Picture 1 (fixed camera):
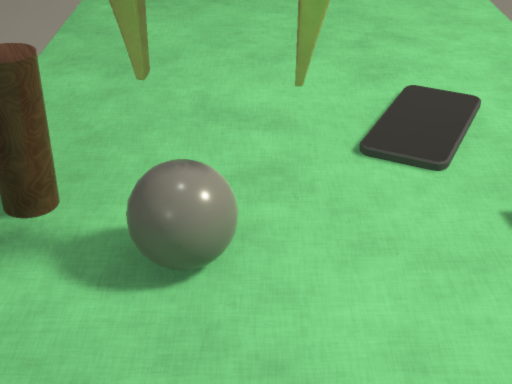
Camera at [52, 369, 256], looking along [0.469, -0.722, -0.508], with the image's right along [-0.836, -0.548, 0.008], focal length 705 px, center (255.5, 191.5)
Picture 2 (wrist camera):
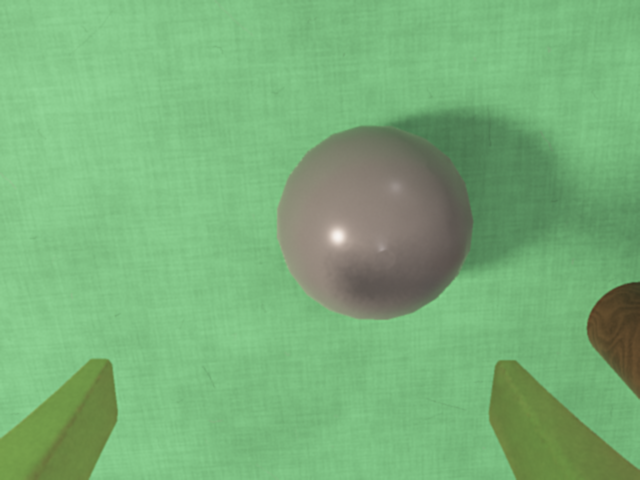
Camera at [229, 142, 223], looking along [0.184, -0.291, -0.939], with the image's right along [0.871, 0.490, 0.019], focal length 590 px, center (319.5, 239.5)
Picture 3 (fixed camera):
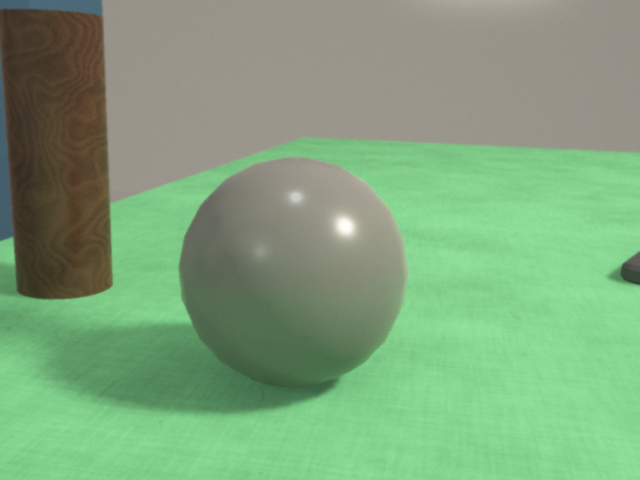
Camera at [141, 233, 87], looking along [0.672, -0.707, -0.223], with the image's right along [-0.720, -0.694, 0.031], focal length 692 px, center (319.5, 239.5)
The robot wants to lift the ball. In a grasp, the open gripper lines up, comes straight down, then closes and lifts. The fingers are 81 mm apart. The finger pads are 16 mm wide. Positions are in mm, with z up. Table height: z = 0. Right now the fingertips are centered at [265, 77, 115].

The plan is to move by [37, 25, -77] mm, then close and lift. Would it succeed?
No.

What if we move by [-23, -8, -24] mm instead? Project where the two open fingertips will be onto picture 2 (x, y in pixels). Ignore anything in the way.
[44, 319] and [370, 321]

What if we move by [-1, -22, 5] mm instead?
[62, 478] and [435, 477]

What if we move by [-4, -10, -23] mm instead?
[113, 360] and [430, 361]
